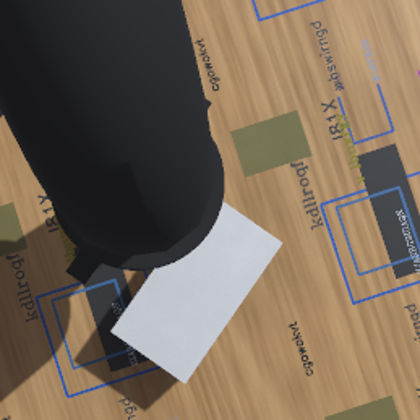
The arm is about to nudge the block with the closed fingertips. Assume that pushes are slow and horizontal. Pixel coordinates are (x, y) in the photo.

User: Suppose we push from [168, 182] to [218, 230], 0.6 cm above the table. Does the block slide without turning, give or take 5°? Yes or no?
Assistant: No
